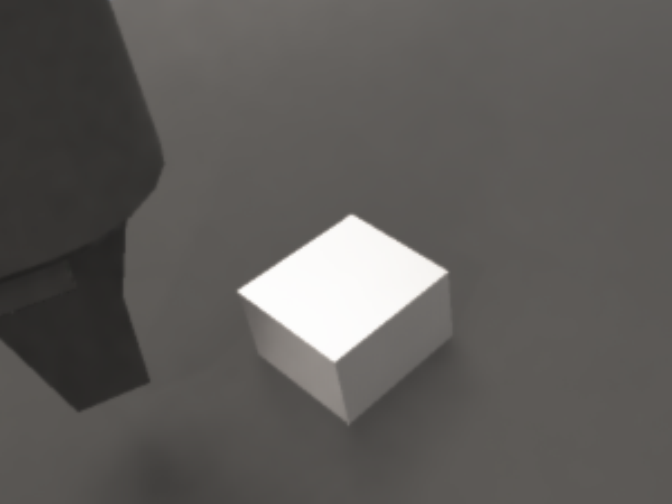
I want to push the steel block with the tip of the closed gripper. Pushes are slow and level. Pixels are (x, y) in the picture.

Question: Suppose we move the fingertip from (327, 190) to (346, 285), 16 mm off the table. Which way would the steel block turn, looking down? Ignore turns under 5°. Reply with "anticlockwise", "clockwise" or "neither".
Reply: clockwise
